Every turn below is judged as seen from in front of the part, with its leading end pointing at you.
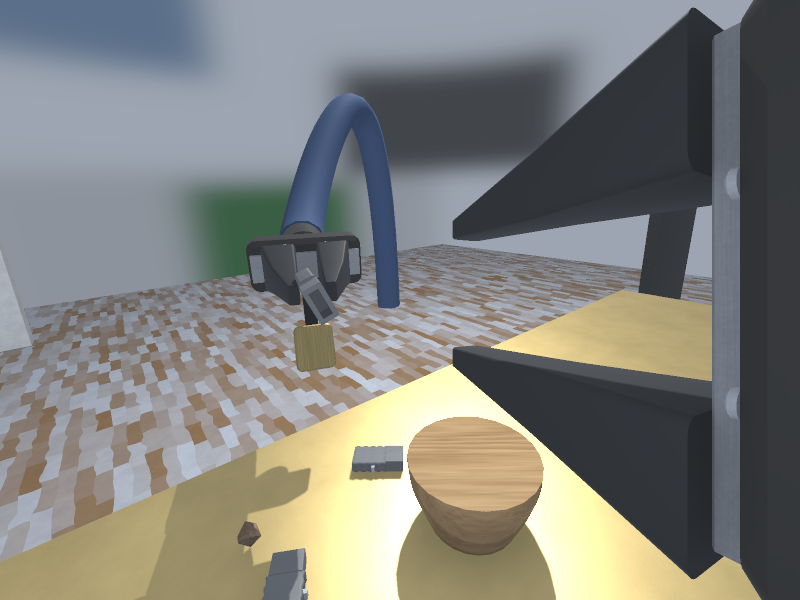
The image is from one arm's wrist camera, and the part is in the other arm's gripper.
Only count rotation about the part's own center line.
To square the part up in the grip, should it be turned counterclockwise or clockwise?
clockwise
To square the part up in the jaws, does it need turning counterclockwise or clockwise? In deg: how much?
25° clockwise
